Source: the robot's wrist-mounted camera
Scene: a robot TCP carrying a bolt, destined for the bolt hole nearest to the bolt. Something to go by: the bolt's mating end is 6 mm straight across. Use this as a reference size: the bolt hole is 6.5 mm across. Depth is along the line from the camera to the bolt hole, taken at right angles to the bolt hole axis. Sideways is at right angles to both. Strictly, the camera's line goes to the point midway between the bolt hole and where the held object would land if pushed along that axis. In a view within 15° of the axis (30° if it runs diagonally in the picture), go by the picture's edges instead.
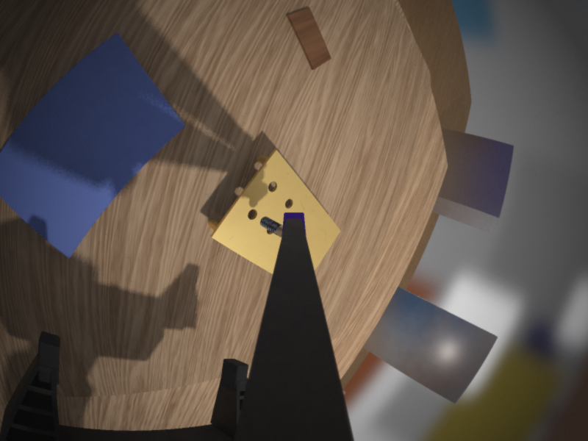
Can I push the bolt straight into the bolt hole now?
Yes. It's lined up and straight, so push it straight in.
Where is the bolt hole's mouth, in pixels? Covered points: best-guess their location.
(252,214)
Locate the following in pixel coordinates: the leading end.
(264,221)
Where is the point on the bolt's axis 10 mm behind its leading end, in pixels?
(275,227)
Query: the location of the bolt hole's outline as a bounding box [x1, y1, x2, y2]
[247, 209, 257, 219]
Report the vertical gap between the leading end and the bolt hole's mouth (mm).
11.8 mm
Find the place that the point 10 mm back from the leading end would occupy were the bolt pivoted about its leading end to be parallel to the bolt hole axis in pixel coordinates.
(275,227)
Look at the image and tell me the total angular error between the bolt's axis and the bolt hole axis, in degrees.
0°
